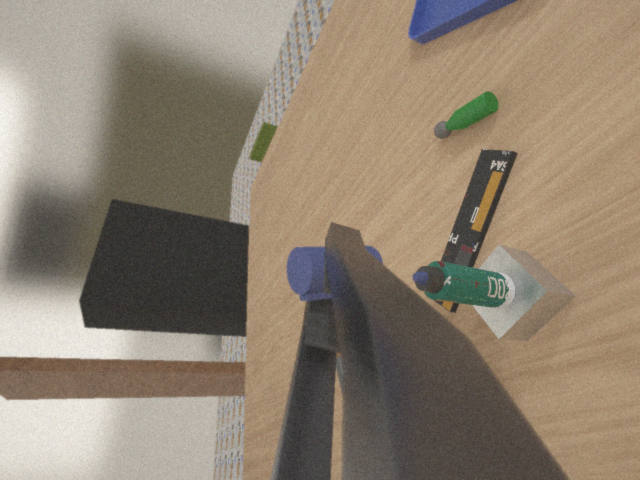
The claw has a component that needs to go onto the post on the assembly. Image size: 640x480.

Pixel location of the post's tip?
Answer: (415, 276)
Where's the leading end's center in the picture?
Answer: (368, 266)
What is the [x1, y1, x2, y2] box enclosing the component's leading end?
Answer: [355, 245, 383, 286]
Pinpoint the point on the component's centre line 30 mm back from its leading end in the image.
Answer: (308, 270)
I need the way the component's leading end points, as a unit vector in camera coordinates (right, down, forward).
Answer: [0.81, 0.00, 0.58]
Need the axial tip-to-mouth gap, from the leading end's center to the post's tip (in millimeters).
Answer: 33.4 mm
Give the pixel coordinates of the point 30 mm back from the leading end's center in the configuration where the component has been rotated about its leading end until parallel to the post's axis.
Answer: (302, 255)
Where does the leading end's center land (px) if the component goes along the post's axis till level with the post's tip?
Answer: (429, 276)
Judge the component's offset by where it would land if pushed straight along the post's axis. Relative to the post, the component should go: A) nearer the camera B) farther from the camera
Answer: B
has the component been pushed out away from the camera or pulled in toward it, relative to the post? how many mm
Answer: pulled in toward the camera, 9.7 mm
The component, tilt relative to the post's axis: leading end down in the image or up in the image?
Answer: Up
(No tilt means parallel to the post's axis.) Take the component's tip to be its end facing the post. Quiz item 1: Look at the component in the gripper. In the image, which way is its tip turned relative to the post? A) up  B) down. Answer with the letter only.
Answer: A
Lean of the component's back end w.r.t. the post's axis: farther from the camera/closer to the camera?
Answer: Closer
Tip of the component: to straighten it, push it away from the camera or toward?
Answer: Toward
